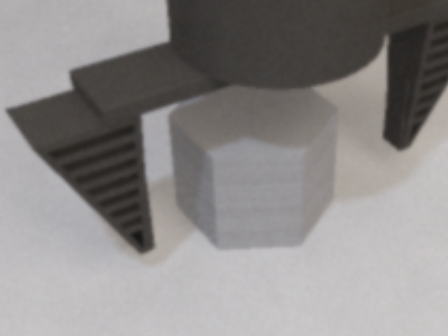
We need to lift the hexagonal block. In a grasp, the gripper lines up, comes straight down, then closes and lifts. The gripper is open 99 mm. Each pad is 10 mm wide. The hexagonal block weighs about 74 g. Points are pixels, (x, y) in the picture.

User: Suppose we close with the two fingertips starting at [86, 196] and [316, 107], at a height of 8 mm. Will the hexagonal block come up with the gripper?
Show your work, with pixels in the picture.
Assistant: Way in: clear.
The fingers overlap it by 31 mm from their tips.
They meet a corner or a slope.
That's too steep for friction to hold.
Answer: No
